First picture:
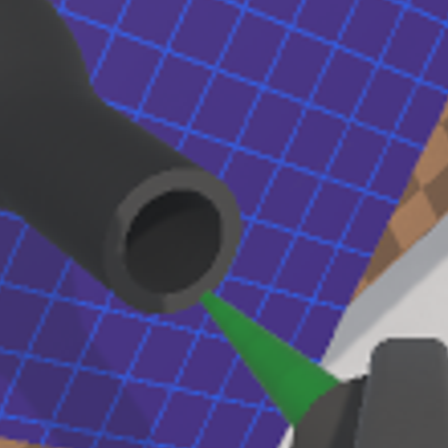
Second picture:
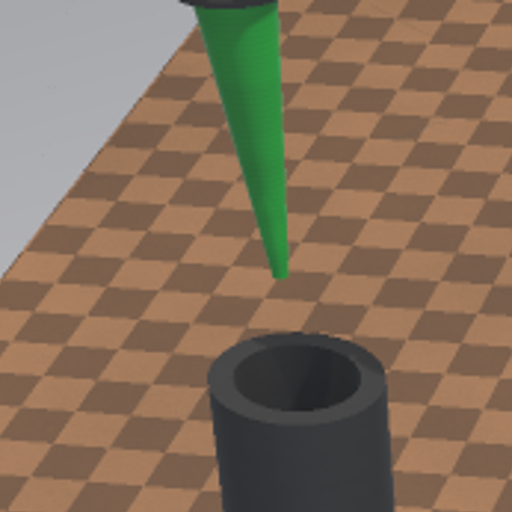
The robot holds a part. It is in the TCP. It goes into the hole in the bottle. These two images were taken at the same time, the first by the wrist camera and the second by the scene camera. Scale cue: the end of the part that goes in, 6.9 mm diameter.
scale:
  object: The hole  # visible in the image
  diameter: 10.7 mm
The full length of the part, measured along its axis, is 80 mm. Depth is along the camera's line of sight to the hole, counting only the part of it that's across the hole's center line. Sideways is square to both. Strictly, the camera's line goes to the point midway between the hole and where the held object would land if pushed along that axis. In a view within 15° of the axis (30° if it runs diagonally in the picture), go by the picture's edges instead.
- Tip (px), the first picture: [206, 297]
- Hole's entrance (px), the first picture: [173, 242]
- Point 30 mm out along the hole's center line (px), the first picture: [340, 365]
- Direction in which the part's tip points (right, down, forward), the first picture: [-0.54, -0.48, 0.70]
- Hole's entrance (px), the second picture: [297, 377]
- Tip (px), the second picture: [280, 275]
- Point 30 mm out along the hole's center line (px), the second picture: [266, 40]
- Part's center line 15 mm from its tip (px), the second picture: [251, 100]
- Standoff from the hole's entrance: 8.3 mm
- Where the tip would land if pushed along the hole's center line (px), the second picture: [288, 362]
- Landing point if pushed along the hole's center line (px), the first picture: [164, 265]

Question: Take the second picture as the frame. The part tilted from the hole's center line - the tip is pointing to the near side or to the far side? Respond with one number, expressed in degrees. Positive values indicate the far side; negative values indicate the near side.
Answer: -5

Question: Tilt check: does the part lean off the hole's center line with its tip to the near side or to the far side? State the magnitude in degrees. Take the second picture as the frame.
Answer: Near side, 5°

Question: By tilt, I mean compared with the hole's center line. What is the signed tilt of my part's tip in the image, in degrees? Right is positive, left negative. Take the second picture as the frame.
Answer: 4°

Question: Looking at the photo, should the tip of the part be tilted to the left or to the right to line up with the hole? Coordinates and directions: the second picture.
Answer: To the left.

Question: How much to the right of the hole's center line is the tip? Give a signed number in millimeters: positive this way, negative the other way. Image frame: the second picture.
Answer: -0.6

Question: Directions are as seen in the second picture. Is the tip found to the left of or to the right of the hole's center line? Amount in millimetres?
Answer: Left, 0.6 mm

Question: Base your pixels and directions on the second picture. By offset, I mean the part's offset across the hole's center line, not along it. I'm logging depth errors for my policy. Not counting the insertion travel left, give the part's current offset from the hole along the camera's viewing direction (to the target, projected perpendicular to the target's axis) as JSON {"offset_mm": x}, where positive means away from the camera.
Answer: {"offset_mm": 2.4}

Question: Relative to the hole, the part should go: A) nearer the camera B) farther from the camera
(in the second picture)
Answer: A
